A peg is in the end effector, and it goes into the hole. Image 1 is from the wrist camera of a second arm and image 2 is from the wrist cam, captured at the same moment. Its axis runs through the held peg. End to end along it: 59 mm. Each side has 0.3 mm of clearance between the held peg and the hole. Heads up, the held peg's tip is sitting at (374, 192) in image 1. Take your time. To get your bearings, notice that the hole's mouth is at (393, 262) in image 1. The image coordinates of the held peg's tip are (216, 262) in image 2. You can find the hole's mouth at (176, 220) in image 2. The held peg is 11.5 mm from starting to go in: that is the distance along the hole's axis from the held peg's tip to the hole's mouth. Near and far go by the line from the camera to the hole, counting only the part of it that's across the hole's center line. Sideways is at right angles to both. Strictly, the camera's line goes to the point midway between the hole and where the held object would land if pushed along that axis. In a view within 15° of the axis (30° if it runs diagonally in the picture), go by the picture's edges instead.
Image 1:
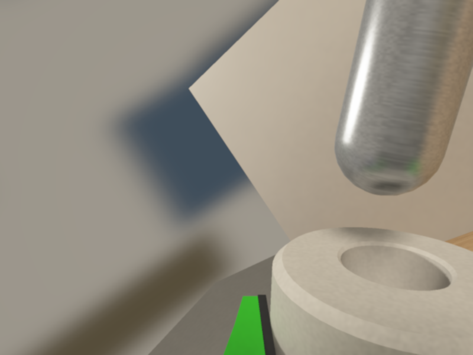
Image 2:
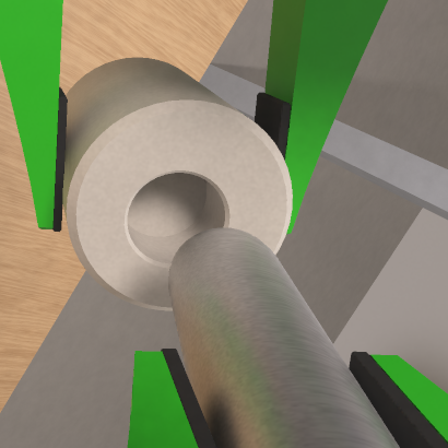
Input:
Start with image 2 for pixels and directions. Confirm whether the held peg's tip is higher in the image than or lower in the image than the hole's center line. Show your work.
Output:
Tip at (216, 262), hole at (176, 220)
Gap along the axis ≈ 11.5 mm
Pushed straight in, it lands at (196, 231)
Its miss has a component of 11.3 px toward the bottom of the picture
Scale that way ≈ 5.39 px/mm
Offset = 11.3 / 5.39 = 2.1 mm
So: Lower
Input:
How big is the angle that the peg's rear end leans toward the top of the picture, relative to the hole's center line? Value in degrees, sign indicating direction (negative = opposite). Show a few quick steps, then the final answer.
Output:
Tip at (216, 262)
30 mm back along its center line: (261, 370)
If it were straight, that would be at (295, 383)
The difference has a component of 12.3 px toward the top of the picture
At about 7.81 px/mm, that's 12.3 / 7.81 = 1.6 mm
Its rear end leans asin(1.6 / 30) = 3° that way, so its tip points toward the bottom of the picture
So: +3
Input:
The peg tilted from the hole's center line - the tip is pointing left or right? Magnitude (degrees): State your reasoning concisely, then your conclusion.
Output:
Tip at (216, 262)
30 mm back along its center line: (261, 370)
If it were straight, that would be at (295, 383)
The difference has a component of 35.0 px left
At about 8.91 px/mm, that's 35.0 / 8.91 = 3.9 mm
Its rear end leans asin(3.9 / 30) = 7° that way, so its tip points right
So: 7° right
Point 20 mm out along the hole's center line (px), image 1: (408, 142)
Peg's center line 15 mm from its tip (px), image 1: (399, 100)
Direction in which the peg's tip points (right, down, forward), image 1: [-0.15, 0.95, 0.26]
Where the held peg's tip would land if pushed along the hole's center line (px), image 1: (367, 256)
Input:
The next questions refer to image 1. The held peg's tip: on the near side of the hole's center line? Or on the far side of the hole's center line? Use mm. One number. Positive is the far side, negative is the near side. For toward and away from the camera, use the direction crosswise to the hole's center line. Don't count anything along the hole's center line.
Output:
+0.3
